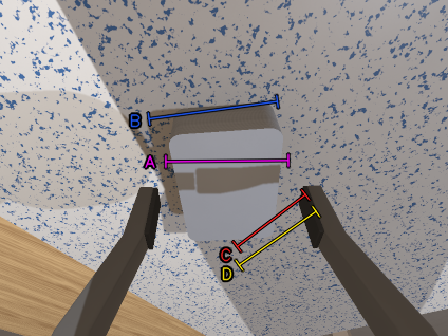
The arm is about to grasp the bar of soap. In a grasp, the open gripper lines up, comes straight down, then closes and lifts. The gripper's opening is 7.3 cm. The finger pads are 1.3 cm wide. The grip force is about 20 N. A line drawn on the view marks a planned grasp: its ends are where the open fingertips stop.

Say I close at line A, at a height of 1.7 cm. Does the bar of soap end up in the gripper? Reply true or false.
true
